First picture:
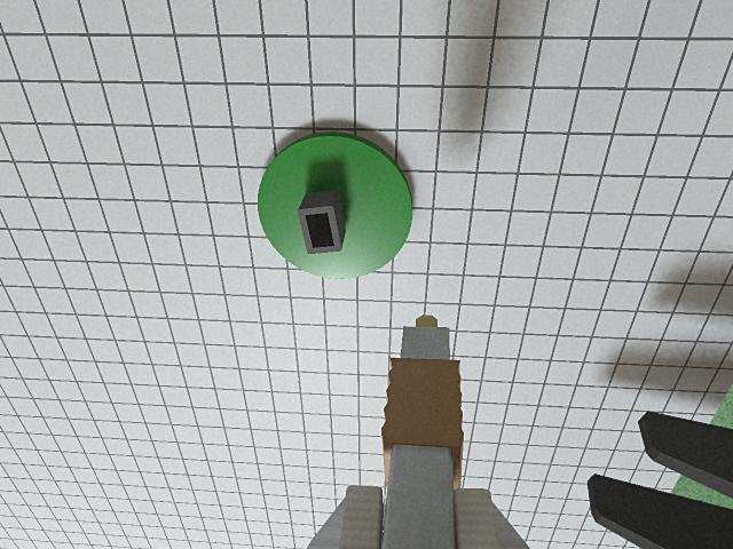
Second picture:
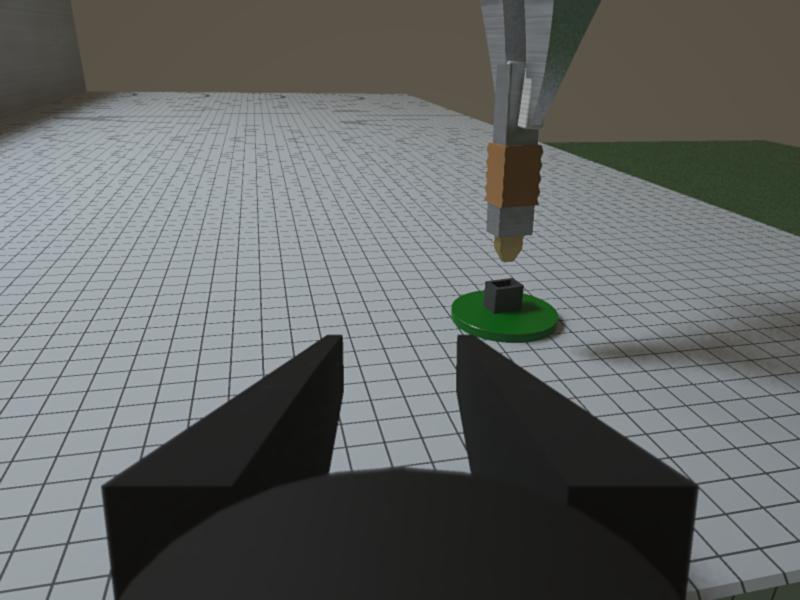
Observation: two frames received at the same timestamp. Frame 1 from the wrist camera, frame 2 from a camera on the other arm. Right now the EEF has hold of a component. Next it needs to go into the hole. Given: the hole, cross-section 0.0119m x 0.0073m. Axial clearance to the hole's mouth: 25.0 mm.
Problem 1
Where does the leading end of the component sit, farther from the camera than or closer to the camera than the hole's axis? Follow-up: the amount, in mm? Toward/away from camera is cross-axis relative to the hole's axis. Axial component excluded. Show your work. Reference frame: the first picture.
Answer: The first picture: tip at [427, 321], hole at [319, 230]
The second picture: tip at [507, 261], hole at [504, 283]
Let g be the gap along the axis, d the offset away from the first picture's camera, and s the offset to the right in the first picture
s ≈ 35.6 mm
In the first picture it looks 14.4 mm out along the axis: 0.48 g + 0.85 d - 0.22 s = 14.4
In the second picture it looks 9.5 mm out along the axis: 0.93 g - 0.12 d - 0.35 s = 9.5
Solving: g = 25.2 mm, d = 12.0 mm
Final answer: 12.0 mm farther
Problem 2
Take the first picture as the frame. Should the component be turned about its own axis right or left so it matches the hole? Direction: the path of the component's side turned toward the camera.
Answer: Left
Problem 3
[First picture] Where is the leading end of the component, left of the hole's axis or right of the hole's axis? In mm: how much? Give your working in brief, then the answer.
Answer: Tip at [427, 321], hole at [319, 230]
Gap along the axis ≈ 25.0 mm
Pushed straight in, it lands at [424, 275]
Its miss has a component of 109.0 px right
Scale that way ≈ 3.06 px/mm
Offset = 109.0 / 3.06 = 35.6 mm
Final answer: 35.6 mm right
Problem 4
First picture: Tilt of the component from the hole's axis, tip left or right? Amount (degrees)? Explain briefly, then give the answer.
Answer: Tip at [427, 321]
50 mm back along its center line: [421, 475]
If it were straight, that would be at [436, 475]
The difference has a component of 14.4 px left
At about 5.02 px/mm, that's 14.4 / 5.02 = 2.9 mm
Its rear end leans asin(2.9 / 50) = 3° that way, so its tip points right
Final answer: 3 deg right
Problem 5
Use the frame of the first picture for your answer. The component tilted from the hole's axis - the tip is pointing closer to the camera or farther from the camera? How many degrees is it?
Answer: 1 deg closer
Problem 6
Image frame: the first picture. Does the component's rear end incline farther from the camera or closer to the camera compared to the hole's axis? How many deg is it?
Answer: 1 deg farther
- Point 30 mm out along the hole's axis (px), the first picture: [302, 281]
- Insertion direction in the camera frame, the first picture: [0.07, -0.53, 0.85]
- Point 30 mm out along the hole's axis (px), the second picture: [510, 225]
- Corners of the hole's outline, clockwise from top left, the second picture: [490, 282], [511, 279], [518, 284], [497, 287]
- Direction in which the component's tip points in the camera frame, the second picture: [0.00, 0.94, 0.35]
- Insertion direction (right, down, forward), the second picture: [-0.03, 0.92, 0.40]
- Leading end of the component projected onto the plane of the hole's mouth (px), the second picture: [501, 314]
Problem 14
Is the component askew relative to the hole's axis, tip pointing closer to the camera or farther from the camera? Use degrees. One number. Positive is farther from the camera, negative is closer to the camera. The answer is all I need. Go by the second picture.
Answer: -3
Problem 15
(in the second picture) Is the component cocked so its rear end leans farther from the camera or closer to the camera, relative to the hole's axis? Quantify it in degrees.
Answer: 3 deg farther
